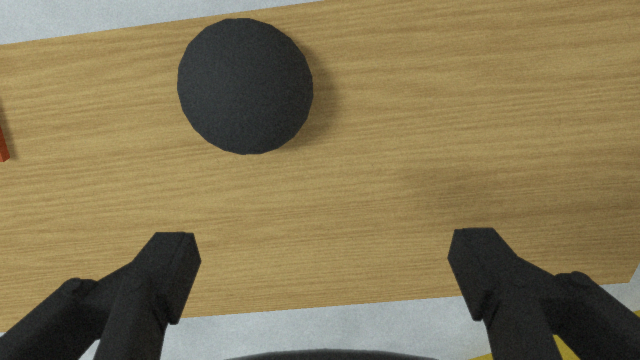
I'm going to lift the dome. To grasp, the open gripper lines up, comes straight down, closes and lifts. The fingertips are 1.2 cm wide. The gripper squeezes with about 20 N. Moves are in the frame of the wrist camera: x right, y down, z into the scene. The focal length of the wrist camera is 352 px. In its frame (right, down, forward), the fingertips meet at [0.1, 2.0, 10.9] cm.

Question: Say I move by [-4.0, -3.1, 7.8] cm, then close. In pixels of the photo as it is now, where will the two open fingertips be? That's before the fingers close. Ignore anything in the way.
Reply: [174, 160] and [320, 157]

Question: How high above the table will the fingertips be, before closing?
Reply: 2.4 cm

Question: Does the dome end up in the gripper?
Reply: No.

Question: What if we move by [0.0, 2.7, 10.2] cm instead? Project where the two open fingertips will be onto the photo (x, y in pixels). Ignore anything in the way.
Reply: [257, 259] and [387, 257]
